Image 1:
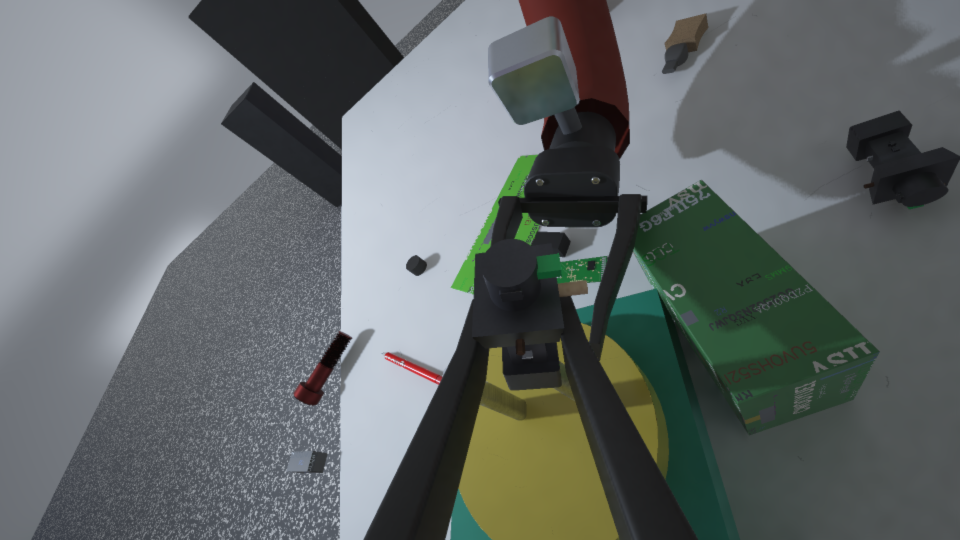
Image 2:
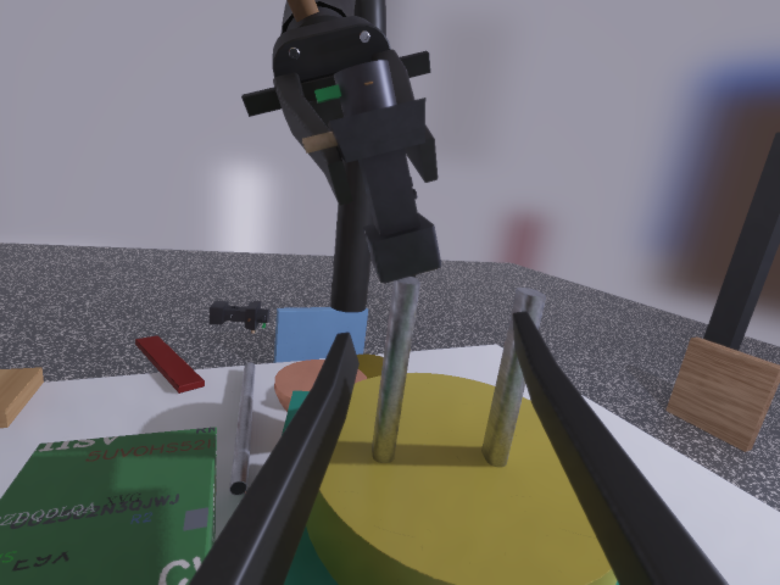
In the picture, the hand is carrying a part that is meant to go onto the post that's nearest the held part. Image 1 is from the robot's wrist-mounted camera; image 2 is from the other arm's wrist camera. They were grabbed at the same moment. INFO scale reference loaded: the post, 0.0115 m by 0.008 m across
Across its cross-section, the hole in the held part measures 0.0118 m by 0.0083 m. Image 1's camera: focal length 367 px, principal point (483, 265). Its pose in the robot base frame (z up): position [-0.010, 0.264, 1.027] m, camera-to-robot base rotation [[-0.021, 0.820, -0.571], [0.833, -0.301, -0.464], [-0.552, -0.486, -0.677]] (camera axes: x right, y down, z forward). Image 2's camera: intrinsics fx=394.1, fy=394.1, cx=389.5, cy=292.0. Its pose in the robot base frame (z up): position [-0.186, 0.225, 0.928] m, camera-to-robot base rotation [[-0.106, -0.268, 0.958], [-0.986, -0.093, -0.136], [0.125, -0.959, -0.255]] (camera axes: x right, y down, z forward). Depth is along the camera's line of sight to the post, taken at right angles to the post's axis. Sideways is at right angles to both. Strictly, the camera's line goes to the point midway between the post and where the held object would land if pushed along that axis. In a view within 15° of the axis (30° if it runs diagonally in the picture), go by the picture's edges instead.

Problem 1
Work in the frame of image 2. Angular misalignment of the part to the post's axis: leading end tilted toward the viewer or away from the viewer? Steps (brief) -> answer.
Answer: If it were straight, the part would be seen about 80° from end-on
It's seen about 70° from end-on
Its tail end leans 80 - 70 = 10° toward the viewer, so its leading end points away from the viewer
=> Away
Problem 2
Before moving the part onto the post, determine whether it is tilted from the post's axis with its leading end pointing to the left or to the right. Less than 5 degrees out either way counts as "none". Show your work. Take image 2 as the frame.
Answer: Leading end at (404, 264)
50 mm back along its center line: (367, 98)
If it were straight, that would be at (427, 99)
The difference has a component of 57.7 px to the left
At about 3.49 px/mm, that's 57.7 / 3.49 = 16.5 mm
Its tail end leans asin(16.5 / 50) = 19° that way, so its leading end points to the right
=> Right
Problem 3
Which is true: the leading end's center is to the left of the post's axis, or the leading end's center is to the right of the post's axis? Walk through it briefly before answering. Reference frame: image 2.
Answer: Leading end at (404, 264), post at (407, 279)
Gap along the axis ≈ 4.5 mm
Pushed straight on, it lands at (403, 278)
Its miss has a component of 4.1 px to the left
Scale that way ≈ 3.05 px/mm
Offset = 4.1 / 3.05 = 1.3 mm
=> Left
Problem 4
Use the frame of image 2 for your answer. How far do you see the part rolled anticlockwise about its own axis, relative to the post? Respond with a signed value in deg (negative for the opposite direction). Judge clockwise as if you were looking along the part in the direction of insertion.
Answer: 3
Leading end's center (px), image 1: (533, 360)
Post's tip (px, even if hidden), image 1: (535, 360)
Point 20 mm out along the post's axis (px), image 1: (510, 342)
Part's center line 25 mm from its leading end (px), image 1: (524, 325)
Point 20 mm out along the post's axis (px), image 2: (415, 217)
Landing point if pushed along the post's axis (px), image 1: (538, 363)
